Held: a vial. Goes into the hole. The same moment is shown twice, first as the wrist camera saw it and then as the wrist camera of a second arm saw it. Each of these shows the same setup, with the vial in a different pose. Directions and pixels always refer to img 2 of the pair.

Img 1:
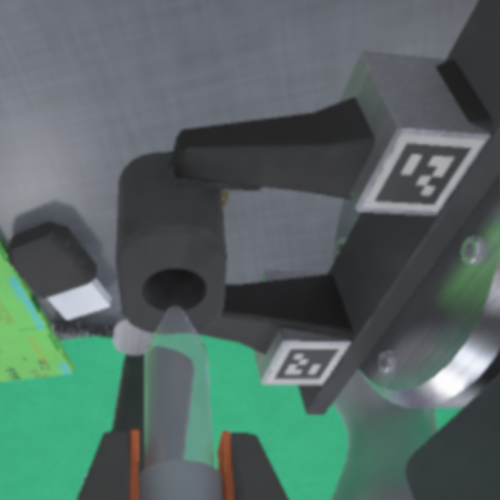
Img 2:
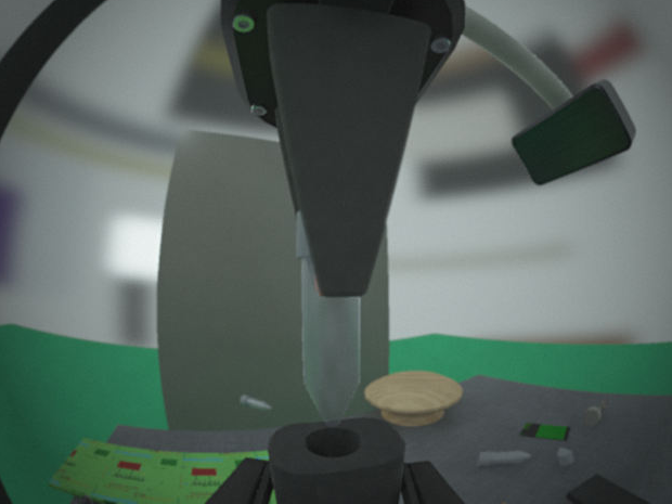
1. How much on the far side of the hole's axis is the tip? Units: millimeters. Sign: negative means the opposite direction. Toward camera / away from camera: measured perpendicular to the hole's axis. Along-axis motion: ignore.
0.0

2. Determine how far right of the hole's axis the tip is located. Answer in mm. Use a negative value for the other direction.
0.0

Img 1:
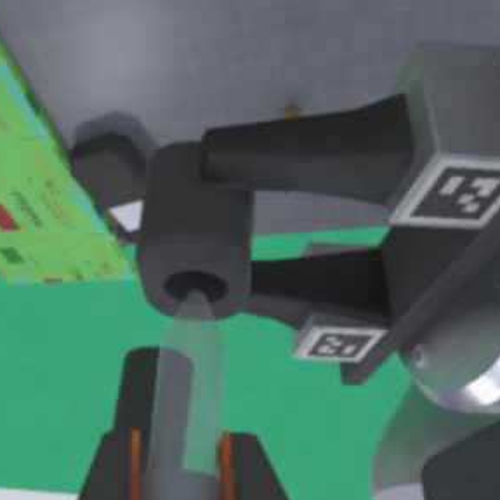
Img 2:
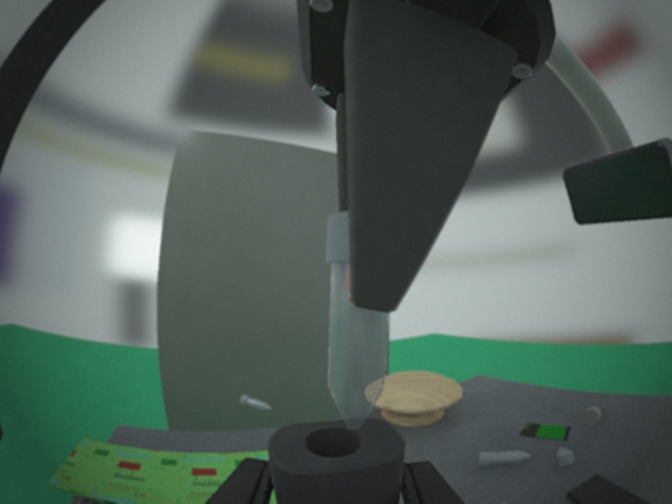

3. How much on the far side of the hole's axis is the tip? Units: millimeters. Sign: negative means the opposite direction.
0.2

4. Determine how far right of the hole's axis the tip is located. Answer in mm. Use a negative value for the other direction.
4.6

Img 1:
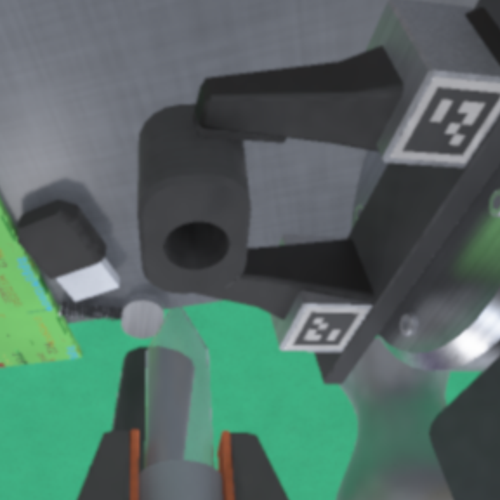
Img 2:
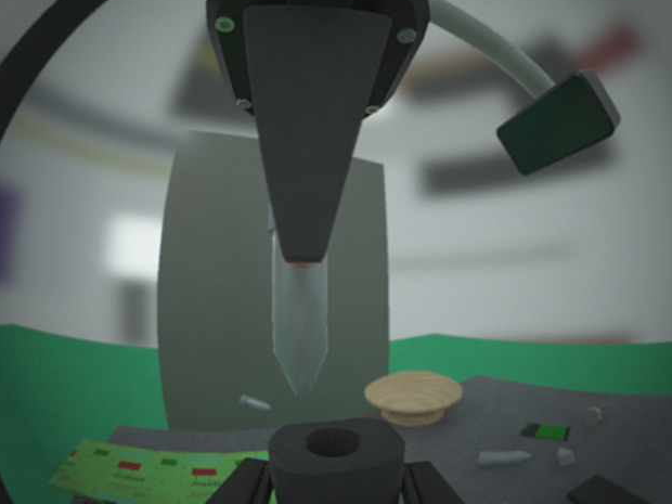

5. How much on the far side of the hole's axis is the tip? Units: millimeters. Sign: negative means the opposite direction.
3.3

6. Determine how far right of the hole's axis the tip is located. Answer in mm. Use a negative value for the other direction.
-6.3

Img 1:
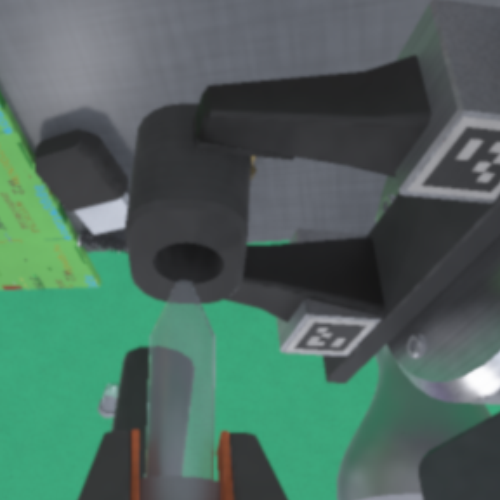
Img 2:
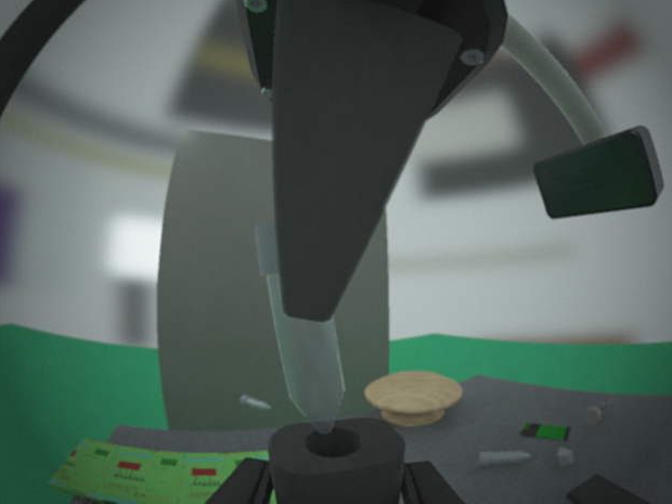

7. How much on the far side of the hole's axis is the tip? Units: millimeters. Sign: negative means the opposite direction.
0.3

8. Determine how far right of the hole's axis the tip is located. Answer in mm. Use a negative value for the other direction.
-1.6

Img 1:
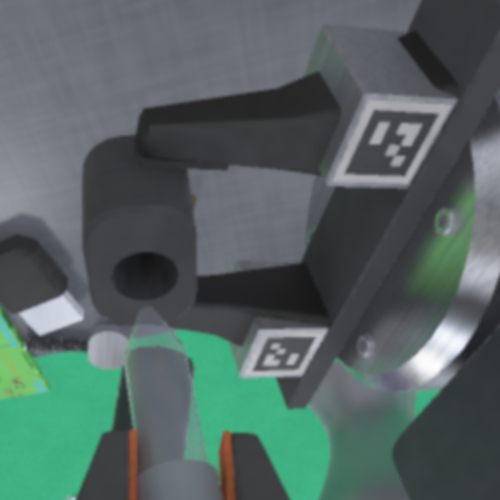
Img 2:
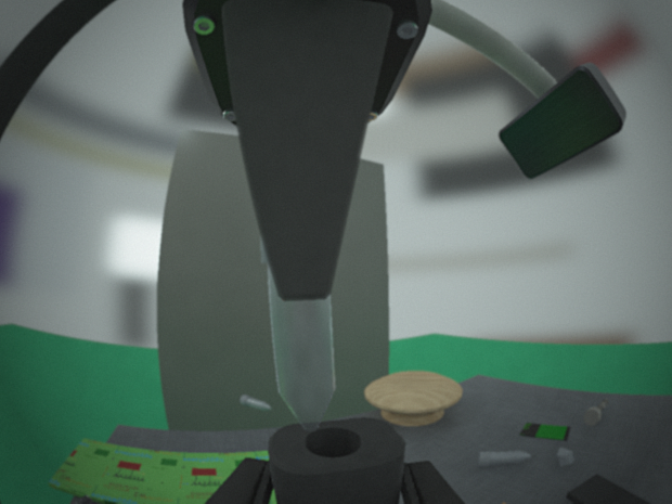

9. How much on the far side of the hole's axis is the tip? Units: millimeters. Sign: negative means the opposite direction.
-0.6

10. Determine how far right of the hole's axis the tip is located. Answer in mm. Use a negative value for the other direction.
-4.7
